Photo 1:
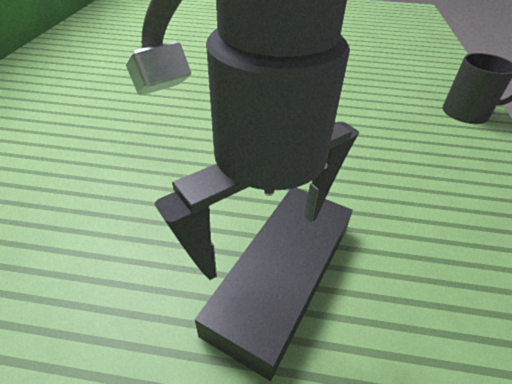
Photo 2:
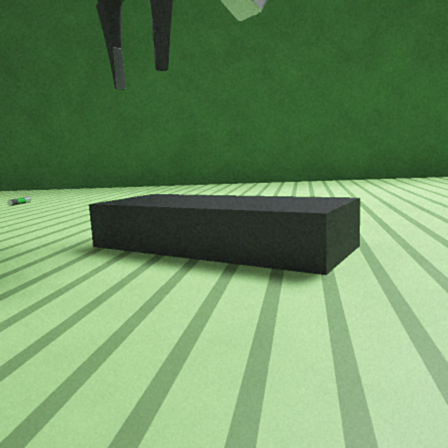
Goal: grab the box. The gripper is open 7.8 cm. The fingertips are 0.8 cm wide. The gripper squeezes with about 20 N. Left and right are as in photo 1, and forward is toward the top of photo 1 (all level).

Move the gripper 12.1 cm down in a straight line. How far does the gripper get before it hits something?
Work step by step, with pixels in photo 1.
Path of the gripper's tip: [264, 244] to [258, 326]
Height above the table: 12.6 cm to 0.6 cm
After 9.2 cm, a finger hits the box at [292, 283].
Answer: About 9.2 cm
